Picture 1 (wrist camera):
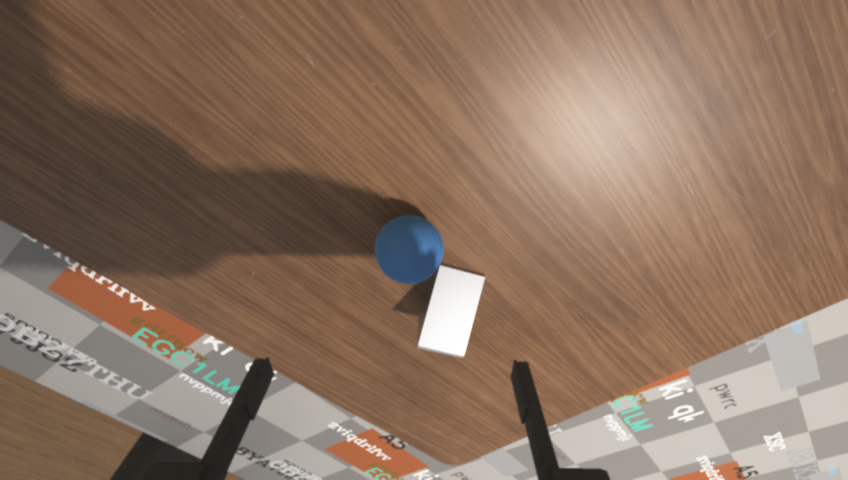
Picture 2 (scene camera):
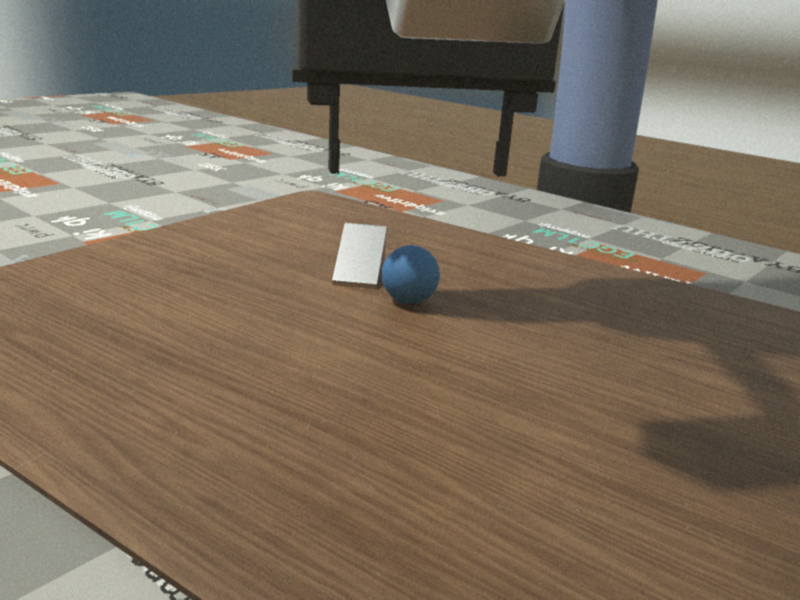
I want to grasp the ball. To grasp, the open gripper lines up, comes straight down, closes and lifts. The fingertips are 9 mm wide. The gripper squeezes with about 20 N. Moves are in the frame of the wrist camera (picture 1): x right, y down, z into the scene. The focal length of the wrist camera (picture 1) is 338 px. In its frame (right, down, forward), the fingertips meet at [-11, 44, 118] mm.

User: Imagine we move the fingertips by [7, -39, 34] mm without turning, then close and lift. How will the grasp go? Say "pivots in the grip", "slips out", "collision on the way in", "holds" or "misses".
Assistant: holds
